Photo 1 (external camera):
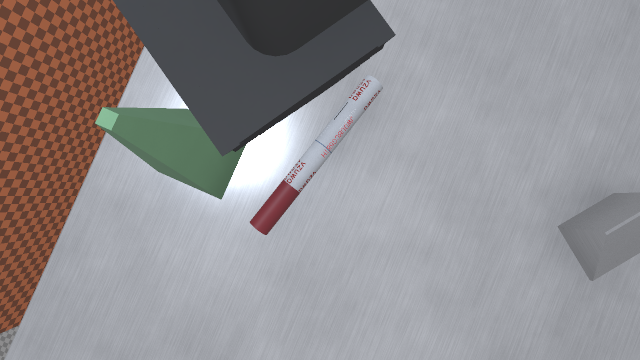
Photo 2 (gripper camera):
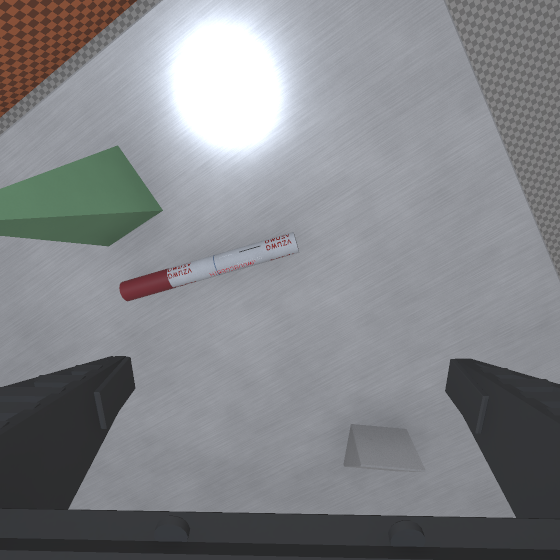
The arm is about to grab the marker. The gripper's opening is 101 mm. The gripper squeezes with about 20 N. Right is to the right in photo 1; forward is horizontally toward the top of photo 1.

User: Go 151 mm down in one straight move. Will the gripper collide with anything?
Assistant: Yes
